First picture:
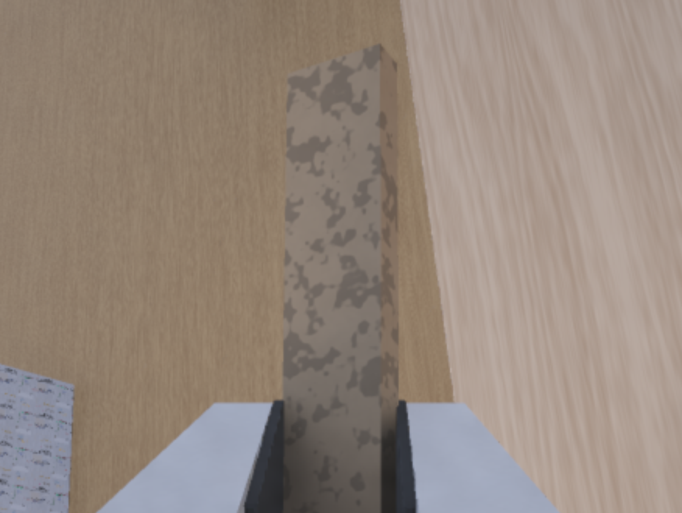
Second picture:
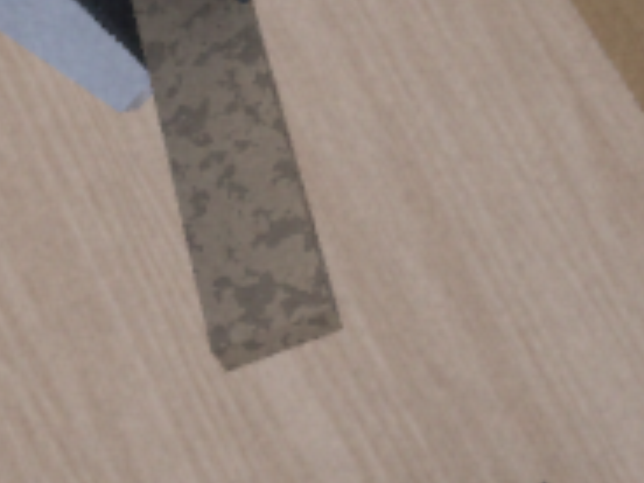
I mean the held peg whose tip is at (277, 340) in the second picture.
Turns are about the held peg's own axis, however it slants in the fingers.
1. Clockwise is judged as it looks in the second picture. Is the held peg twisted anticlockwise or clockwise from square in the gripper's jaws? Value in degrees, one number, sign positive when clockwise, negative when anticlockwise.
27.9
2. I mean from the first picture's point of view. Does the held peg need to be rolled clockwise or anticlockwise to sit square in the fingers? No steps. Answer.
clockwise
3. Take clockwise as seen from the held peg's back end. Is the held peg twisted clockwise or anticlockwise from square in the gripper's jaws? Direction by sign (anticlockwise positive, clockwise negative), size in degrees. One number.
27.9
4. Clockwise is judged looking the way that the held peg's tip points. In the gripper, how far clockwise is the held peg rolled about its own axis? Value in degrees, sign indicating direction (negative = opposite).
-27.9
